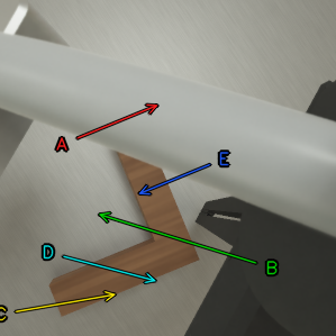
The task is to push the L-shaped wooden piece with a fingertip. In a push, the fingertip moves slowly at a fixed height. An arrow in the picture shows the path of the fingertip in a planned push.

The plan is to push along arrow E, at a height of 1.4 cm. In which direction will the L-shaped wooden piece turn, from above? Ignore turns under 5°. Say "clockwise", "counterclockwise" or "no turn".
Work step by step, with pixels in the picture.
The push goes from (209, 164) to (140, 193).
In the picture, it goes mostly left.
The center of mass is at (133, 224).
The push's line passes above the center of mass.
Pushing left, above the center of mass, turns it counterclockwise.
Answer: counterclockwise
